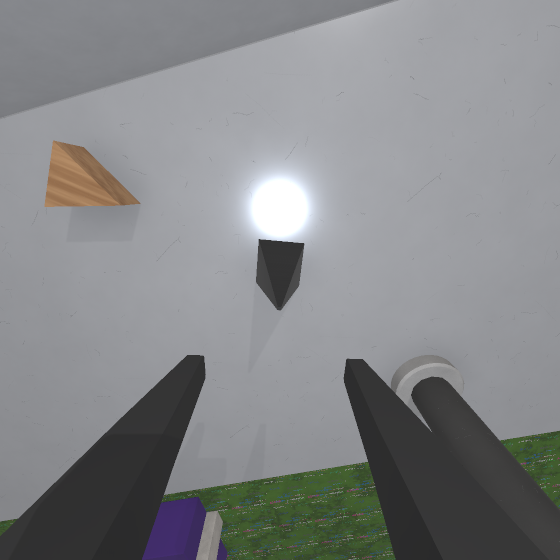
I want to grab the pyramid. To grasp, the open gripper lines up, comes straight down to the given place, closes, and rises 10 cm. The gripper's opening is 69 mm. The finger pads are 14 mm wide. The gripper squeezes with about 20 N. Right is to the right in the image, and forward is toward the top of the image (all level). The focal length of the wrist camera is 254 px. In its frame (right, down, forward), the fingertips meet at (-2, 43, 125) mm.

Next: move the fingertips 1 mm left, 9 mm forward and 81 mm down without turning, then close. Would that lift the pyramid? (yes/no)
yes
